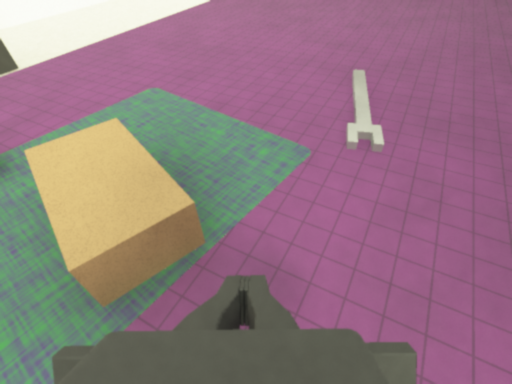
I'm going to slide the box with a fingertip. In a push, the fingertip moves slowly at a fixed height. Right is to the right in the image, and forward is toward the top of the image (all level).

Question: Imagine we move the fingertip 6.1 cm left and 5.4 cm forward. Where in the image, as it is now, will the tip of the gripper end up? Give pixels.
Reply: [155, 214]

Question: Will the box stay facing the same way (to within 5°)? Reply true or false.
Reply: true

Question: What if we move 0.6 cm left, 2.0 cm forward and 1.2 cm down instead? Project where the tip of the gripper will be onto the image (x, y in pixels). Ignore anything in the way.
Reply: [238, 268]

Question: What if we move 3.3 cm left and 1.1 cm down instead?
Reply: [186, 302]

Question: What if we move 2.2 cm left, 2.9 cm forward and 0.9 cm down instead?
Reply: [212, 252]
